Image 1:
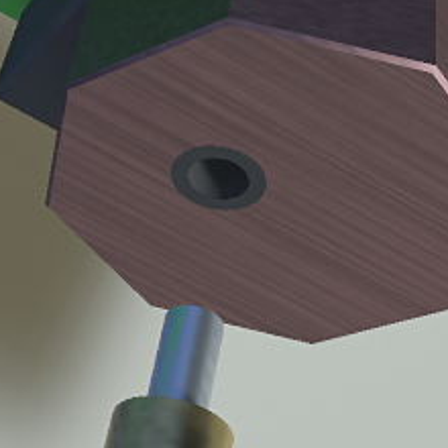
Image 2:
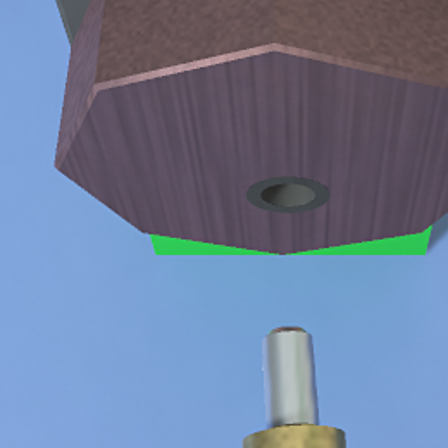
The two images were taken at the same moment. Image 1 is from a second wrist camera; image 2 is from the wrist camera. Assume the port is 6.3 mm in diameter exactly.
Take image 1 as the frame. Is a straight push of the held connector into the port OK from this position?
No. Swing the held connector's tail end 4 deg to the near side, pivoting on its tip. Then push it straight in.
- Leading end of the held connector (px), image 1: [196, 314]
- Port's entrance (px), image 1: [218, 178]
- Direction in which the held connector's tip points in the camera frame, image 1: [0.20, -0.67, 0.71]
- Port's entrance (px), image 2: [288, 195]
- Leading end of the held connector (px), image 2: [286, 332]
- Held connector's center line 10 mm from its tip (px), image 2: [293, 428]
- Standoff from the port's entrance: 16.1 mm
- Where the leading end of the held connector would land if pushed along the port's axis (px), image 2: [287, 194]
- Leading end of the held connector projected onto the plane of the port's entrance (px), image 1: [218, 178]
